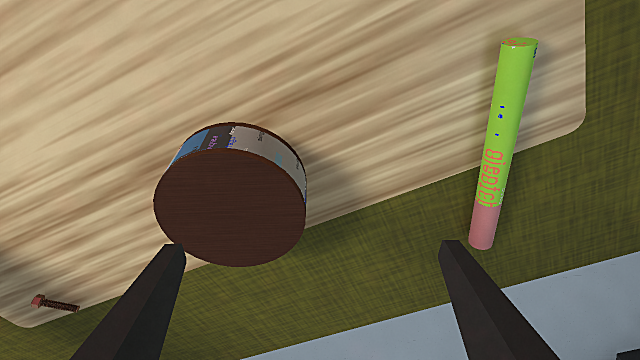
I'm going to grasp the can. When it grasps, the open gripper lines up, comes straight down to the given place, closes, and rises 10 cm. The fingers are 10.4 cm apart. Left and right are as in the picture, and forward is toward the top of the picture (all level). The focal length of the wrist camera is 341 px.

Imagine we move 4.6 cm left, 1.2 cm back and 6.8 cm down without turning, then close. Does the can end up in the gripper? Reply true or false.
true

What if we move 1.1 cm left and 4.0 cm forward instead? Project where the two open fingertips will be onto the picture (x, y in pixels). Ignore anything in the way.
[123, 168] and [431, 165]
